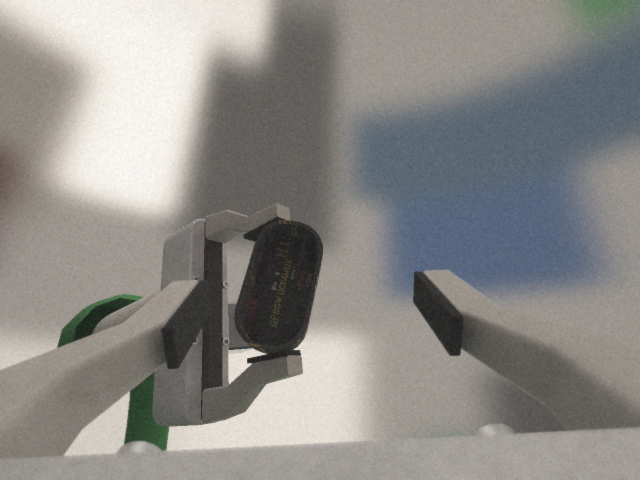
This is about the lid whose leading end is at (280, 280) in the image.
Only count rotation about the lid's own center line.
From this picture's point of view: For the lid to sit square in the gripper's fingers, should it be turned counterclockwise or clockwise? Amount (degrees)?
counterclockwise, 18 degrees
